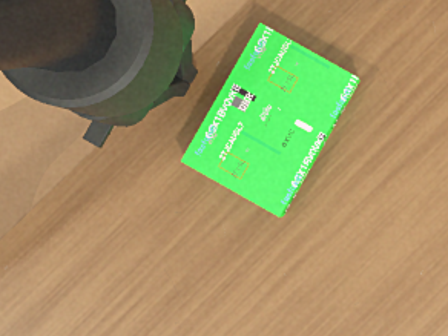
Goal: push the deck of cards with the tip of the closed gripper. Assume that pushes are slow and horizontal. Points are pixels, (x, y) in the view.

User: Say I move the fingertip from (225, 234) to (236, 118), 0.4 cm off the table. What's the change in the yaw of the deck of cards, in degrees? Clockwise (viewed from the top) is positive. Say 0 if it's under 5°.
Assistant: 15
